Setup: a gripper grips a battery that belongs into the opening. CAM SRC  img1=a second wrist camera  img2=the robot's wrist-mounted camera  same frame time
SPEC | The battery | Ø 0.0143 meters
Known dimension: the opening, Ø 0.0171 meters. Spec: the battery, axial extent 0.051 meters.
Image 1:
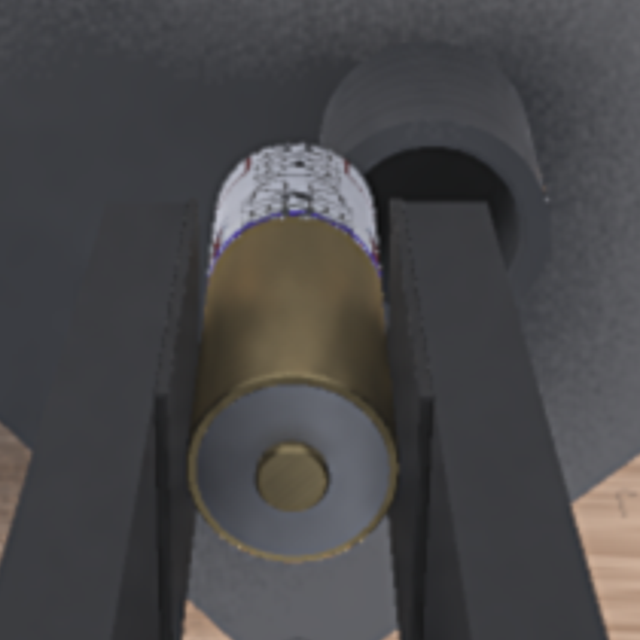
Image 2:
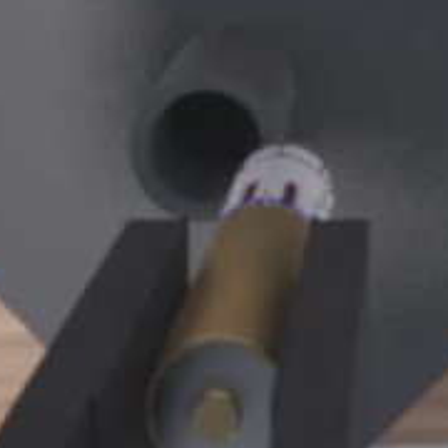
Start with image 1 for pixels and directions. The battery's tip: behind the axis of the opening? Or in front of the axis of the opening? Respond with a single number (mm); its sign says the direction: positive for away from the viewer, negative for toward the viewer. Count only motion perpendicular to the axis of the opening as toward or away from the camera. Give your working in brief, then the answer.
Image 1: leading end at (294, 216), opening at (429, 233)
Image 2: leading end at (283, 193), opening at (204, 147)
Let g be the gap along the axis, d the offset away from image 1's camera, and s the offset to the right in image 1
s ≈ -12.6 mm
In image 1 it looks -2.4 mm out along the axis: 0.35 g + 0.93 d + 0.1 s = -2.4
In image 2 it looks 1.5 mm out along the axis: 0.37 g - 0.85 d + 0.37 s = 1.5
Solving: g = 7.4 mm, d = -4.0 mm
Final answer: -4.0

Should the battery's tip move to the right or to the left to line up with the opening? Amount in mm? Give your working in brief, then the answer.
Leading end at (294, 216), opening at (429, 233)
Gap along the axis ≈ 7.2 mm
Pushed straight in, it lands at (298, 190)
Its miss has a component of 132.6 px to the left
Scale that way ≈ 10.54 px/mm
Offset = 132.6 / 10.54 = 12.6 mm
Final answer: Right, 12.6 mm

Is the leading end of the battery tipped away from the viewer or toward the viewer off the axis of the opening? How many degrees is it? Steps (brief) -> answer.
Leading end at (294, 216)
50 mm back along its center line: (292, 472)
If it were straight, that would be at (260, 473)
The difference has a component of 2.4 px toward the viewer
At about 13.25 px/mm, that's 2.4 / 13.25 = 0.2 mm
Its tail end leans asin(0.2 / 50) = 0° that way
Final answer: 0°

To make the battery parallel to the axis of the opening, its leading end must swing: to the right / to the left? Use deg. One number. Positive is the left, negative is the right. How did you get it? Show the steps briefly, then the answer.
Leading end at (294, 216)
50 mm back along its center line: (292, 472)
If it were straight, that would be at (260, 473)
The difference has a component of 31.7 px to the right
At about 15.04 px/mm, that's 31.7 / 15.04 = 2.1 mm
Its tail end leans asin(2.1 / 50) = 2° that way, so its leading end points to the left
Final answer: -2
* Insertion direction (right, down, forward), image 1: [0.13, -0.41, 0.91]
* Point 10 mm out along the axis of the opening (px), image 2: (193, 173)
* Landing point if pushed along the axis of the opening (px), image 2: (287, 173)

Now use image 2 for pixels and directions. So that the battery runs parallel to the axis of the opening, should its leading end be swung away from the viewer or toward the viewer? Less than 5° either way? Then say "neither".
neither
